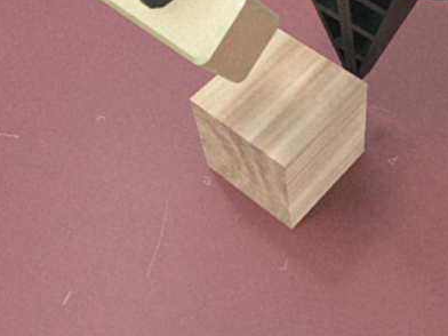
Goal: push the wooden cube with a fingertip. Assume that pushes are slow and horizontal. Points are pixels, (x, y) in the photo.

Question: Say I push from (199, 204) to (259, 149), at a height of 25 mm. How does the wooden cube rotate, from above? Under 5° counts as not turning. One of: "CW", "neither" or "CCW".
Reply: neither
